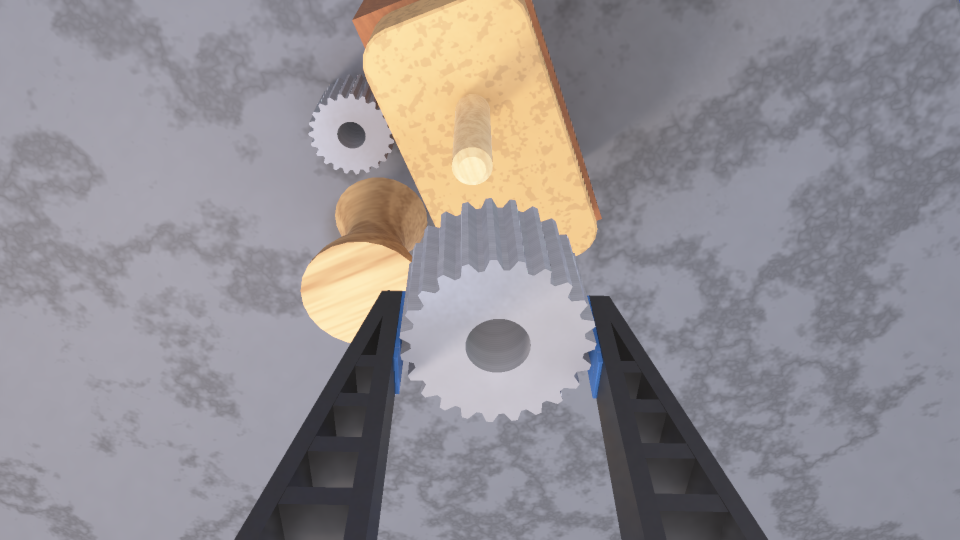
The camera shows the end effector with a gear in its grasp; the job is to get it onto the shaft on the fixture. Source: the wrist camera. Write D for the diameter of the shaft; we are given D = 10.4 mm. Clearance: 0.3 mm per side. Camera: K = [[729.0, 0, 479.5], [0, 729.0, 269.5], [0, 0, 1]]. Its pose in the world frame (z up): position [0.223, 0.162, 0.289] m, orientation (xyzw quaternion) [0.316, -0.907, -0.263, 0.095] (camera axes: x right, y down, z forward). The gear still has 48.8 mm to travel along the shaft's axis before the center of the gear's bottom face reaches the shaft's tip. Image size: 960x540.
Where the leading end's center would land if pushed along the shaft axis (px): (488, 170)
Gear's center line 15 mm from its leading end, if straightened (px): (494, 321)
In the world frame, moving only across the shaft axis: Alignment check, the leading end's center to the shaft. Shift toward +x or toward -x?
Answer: +x
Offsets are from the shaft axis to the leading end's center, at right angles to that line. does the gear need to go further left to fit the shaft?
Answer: yes
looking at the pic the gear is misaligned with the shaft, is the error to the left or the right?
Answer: to the right
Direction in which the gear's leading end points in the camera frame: [-0.02, -0.49, 0.87]
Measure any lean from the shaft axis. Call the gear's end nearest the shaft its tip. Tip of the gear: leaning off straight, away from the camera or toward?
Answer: Away
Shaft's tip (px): (472, 169)
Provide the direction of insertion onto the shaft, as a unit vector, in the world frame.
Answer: [0.00, 0.00, -1.00]
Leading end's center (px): (492, 275)
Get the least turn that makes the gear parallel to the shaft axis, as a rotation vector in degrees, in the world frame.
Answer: [-3, -1, 0]
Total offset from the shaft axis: 4.2 mm
